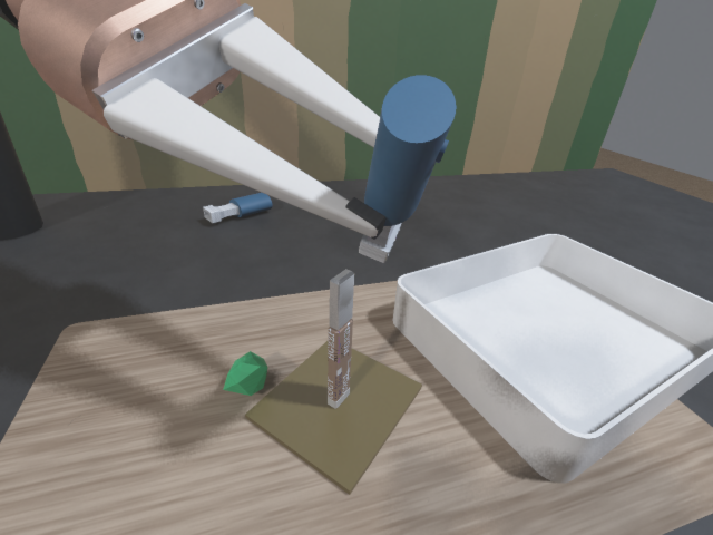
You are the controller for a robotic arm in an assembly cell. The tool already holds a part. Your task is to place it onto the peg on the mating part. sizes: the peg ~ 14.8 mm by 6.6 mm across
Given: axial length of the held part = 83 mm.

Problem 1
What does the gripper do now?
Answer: Swing the part's upper end 5° left and 31° to the far side, pivoting on its lower end. Roll it 14° clockwise, as seen from its upper end. Shift the part 1.81 cm left and 0.78 cm to the near side. Then push it straight on.
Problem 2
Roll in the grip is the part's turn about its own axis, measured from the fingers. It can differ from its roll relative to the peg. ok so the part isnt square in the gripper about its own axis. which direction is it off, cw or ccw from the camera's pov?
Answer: ccw
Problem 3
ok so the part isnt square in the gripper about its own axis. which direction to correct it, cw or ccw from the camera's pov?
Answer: cw
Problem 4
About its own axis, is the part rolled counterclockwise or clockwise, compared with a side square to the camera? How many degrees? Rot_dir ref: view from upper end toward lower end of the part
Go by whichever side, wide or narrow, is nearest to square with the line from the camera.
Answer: 6° clockwise
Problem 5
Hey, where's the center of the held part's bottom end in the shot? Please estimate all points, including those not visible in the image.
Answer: [379, 240]
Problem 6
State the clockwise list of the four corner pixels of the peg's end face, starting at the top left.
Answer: [332, 278], [345, 268], [352, 270], [338, 280]
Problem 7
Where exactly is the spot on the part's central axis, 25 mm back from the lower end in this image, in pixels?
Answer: [387, 212]
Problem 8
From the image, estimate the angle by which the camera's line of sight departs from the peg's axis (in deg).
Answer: 58
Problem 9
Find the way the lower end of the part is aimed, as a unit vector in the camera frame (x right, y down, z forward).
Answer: [-0.10, 0.46, 0.88]
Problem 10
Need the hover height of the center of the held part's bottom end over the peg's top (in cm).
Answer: 1.70
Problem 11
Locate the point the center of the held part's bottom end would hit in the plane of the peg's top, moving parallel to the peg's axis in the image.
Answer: [376, 268]
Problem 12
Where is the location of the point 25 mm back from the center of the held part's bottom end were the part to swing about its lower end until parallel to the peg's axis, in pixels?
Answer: [383, 194]
